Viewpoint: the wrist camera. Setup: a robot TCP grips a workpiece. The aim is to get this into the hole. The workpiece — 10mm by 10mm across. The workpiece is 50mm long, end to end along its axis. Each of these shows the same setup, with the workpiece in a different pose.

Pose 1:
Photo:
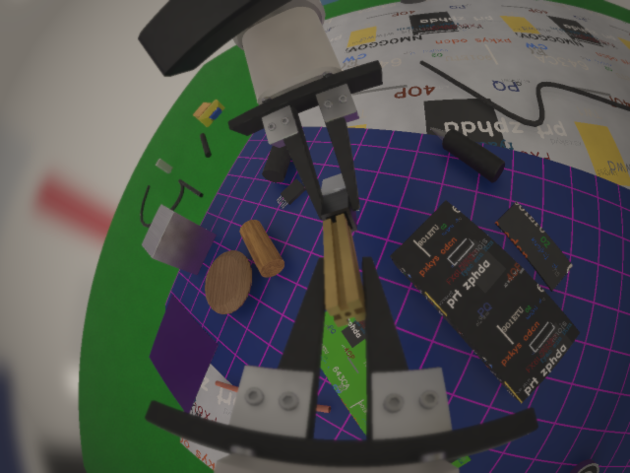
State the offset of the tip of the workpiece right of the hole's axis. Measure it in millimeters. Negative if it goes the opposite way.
-1
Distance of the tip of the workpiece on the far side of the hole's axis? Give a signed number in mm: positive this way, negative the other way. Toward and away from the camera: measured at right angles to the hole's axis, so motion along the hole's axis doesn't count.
-1
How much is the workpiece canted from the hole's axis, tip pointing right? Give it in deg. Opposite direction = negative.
-5.2
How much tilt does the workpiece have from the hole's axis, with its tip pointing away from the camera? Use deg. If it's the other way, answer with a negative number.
1.8
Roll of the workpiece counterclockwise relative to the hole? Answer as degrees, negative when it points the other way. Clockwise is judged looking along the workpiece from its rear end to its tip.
0.8

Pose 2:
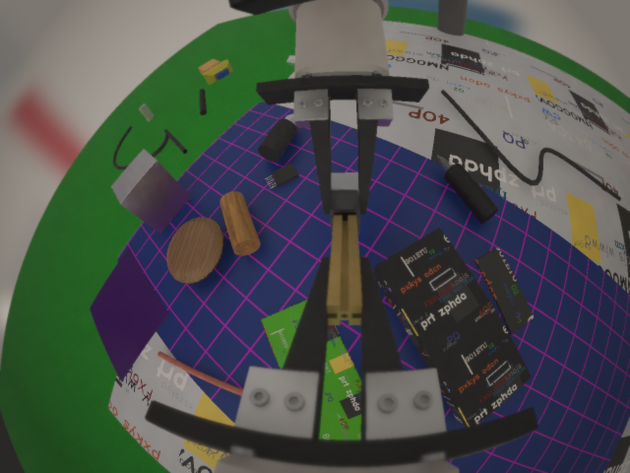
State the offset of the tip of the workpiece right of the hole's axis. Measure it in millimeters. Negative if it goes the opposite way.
0
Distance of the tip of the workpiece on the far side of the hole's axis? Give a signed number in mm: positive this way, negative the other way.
0
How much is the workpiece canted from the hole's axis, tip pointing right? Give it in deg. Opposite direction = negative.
0.0
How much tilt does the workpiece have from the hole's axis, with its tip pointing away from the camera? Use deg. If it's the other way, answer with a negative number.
0.0
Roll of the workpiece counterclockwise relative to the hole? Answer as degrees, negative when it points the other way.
0.0

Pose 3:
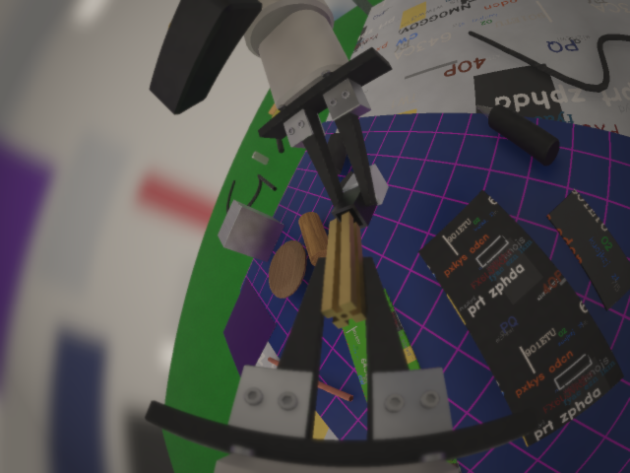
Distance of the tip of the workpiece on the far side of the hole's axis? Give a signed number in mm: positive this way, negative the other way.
-3
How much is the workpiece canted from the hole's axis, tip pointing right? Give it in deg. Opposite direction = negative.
-15.2
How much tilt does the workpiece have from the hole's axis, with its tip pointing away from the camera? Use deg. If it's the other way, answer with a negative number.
13.0
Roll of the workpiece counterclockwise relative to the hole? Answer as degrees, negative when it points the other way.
-1.4

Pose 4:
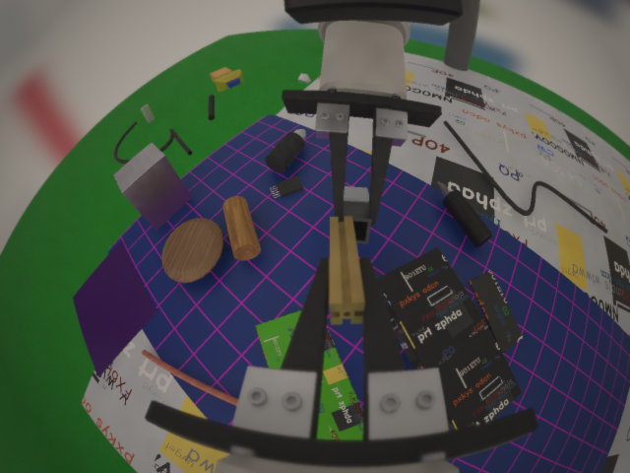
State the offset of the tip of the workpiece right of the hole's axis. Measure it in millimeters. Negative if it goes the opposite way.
-7
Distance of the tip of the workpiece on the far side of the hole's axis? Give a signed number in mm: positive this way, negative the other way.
-5
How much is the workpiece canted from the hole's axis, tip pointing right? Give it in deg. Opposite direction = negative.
-2.3
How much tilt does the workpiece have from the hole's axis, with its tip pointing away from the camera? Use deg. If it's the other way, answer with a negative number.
-4.3
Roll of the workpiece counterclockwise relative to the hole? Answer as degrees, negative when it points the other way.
5.8
